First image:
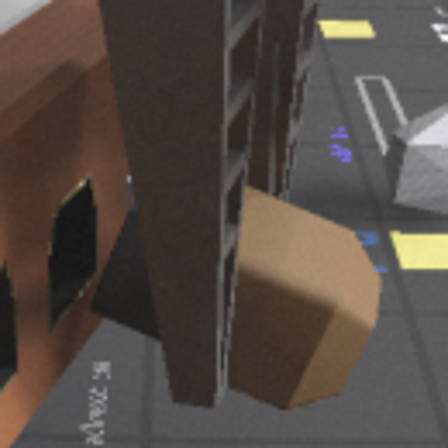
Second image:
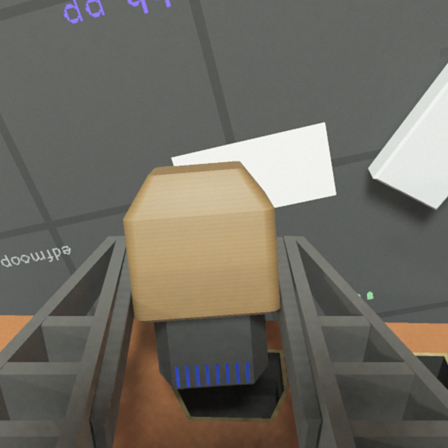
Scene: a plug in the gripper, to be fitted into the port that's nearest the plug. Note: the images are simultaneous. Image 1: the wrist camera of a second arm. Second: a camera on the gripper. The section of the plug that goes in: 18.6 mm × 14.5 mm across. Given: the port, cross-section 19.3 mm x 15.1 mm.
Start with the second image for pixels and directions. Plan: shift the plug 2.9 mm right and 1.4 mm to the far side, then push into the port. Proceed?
No. Swing the plug's rear end 6° right and 20° to the near side, pivoting on its leading end. Then make that move, and slide it straight in.
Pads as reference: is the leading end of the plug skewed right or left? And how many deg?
right, 5°
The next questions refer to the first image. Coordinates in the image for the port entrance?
(73, 247)
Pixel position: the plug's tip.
(121, 234)
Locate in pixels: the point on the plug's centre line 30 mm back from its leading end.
(330, 323)
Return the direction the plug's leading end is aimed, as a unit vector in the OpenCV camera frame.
[-0.92, -0.39, 0.03]
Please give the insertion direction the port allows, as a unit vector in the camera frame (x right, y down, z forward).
[-0.97, -0.11, 0.24]
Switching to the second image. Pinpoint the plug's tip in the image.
(213, 366)
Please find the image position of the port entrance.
(230, 382)
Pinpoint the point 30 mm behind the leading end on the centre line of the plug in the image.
(198, 195)
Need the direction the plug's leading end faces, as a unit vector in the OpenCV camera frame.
[0.08, 0.98, 0.20]
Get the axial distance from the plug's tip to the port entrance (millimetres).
5.7 mm
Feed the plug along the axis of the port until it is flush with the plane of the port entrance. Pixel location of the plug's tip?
(213, 388)
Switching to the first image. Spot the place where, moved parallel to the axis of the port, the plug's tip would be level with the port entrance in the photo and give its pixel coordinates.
(80, 229)
